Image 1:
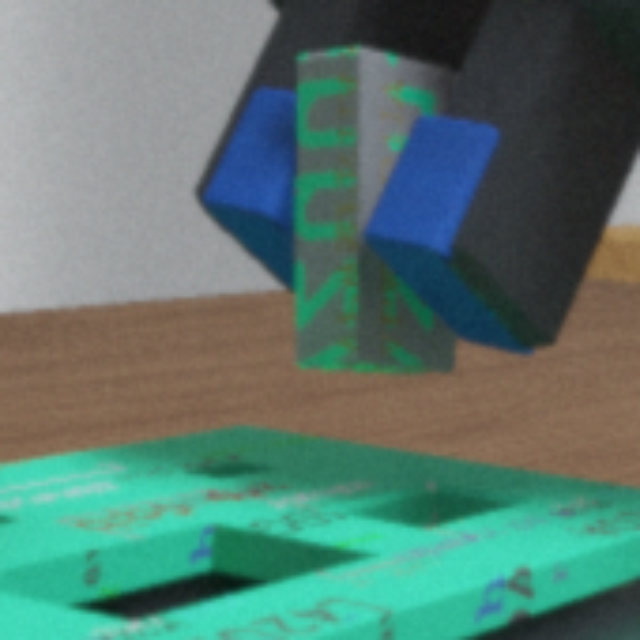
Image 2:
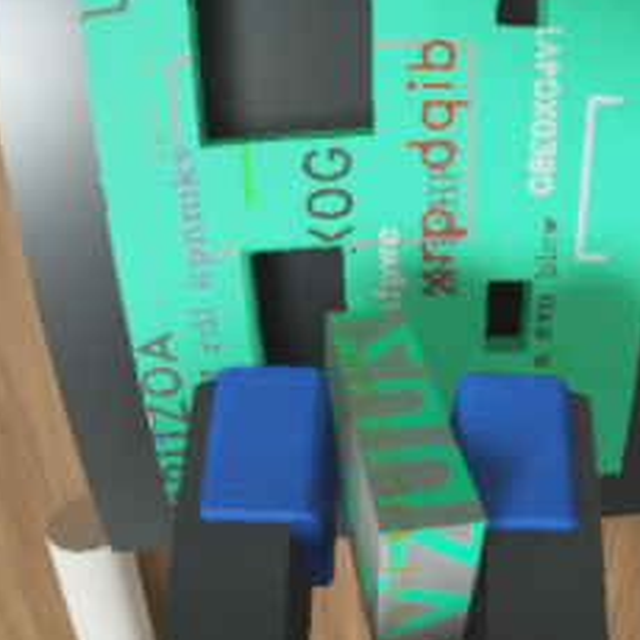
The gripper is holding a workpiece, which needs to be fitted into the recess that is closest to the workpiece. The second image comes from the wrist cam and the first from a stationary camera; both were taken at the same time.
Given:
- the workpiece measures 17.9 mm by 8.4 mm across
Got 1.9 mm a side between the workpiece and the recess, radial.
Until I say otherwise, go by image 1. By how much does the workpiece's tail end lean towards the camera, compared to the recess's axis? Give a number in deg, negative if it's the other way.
-10
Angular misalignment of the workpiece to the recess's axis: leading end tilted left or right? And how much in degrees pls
2° right
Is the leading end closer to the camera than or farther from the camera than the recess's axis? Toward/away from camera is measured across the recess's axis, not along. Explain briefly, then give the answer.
Image 1: leading end at [377, 370], recess at [430, 504]
Image 2: leading end at [362, 374], recess at [301, 328]
Let g be the gap along the axis, d the offset away from image 1's camera, and s the offset to the right in image 1
s ≈ -6.5 mm
In image 1 it looks 14.2 mm out along the axis: 0.98 g + 0.19 d = 14.2
In image 2 it looks 7.4 mm across the axis (right is positive): 0.68 d - 0.74 s = 7.4
Solving: g = 13.8 mm, d = 3.8 mm
Answer: Farther
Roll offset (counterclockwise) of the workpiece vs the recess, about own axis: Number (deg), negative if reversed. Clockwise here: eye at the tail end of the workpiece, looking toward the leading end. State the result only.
-4
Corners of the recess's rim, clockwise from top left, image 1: [326, 509], [436, 484], [529, 499], [423, 527]
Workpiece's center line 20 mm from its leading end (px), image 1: [378, 185]
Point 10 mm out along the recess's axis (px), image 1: [435, 413]
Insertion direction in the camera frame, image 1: [-0.05, 0.97, 0.24]
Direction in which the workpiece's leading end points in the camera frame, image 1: [-0.01, 1.00, 0.07]
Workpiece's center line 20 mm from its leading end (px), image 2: [396, 496]
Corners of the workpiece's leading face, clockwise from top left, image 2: [330, 313], [397, 309], [390, 427], [330, 433]
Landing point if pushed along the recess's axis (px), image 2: [359, 322]
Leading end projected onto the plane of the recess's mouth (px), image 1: [371, 495]
